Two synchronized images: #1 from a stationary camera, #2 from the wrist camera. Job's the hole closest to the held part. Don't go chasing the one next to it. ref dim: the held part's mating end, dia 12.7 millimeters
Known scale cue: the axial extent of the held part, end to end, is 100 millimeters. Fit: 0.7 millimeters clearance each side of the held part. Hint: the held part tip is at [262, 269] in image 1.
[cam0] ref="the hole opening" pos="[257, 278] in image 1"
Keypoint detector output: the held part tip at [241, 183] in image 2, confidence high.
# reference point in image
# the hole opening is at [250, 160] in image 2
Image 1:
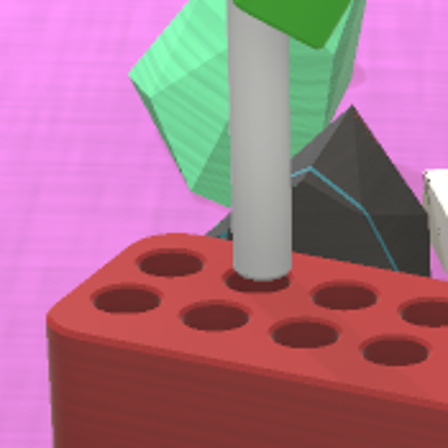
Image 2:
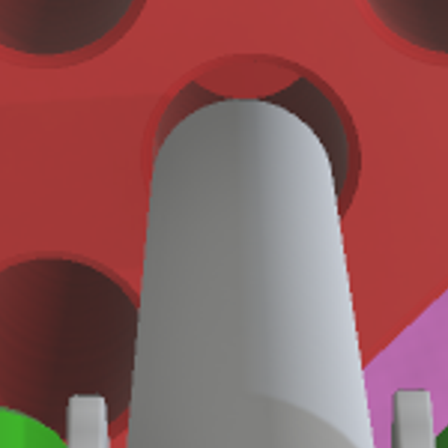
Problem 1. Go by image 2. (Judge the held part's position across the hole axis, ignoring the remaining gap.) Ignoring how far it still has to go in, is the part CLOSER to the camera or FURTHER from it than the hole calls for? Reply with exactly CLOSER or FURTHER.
FURTHER

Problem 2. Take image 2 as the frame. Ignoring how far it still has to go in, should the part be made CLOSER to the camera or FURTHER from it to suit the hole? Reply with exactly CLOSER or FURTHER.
CLOSER

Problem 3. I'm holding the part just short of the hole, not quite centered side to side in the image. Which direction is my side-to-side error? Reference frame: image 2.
Leftward.

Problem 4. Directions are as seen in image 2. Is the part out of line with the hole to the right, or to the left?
left

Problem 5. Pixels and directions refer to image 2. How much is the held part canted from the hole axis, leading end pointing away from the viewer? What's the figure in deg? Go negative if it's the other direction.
0
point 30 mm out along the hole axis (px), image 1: [254, 152]
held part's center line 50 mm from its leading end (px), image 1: [258, 55]
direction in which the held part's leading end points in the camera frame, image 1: [-0.09, 0.88, 0.46]
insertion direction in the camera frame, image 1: [-0.09, 0.88, 0.46]
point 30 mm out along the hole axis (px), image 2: [256, 297]
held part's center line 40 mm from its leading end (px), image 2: [248, 388]
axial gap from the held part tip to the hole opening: 2.3 mm
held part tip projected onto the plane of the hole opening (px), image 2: [241, 173]
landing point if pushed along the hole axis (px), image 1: [263, 279]
